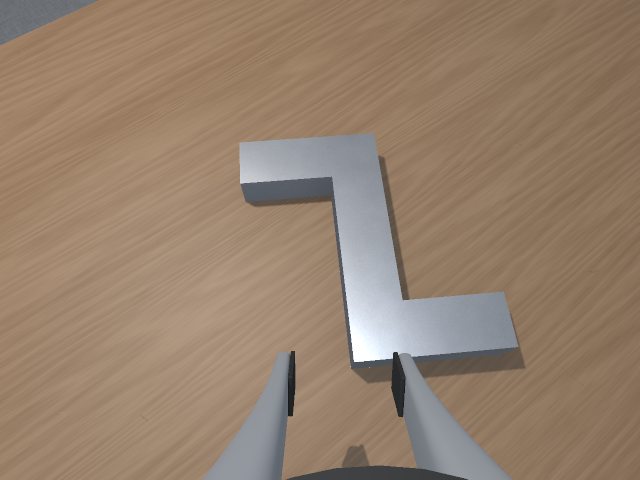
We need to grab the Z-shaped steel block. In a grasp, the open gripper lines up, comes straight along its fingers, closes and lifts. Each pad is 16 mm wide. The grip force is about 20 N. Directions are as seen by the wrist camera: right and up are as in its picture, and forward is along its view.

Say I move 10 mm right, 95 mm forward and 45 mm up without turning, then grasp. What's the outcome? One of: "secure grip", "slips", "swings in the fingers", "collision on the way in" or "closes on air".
collision on the way in

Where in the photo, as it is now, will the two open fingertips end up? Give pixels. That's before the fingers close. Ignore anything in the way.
(320, 247) and (382, 248)

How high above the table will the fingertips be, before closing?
11 mm

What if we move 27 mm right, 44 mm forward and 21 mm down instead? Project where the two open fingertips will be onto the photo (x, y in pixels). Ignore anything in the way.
(356, 388) and (433, 388)

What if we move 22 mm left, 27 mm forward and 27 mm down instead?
(248, 414) and (332, 414)

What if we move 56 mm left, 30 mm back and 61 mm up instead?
(112, 202) and (229, 203)

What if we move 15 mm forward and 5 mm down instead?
(297, 371) and (386, 372)

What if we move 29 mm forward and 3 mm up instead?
(298, 343) and (381, 343)

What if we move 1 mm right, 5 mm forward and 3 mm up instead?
(299, 357) and (393, 357)

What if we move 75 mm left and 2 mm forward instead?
(101, 367) and (196, 368)

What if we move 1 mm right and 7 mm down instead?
(297, 388) and (394, 388)
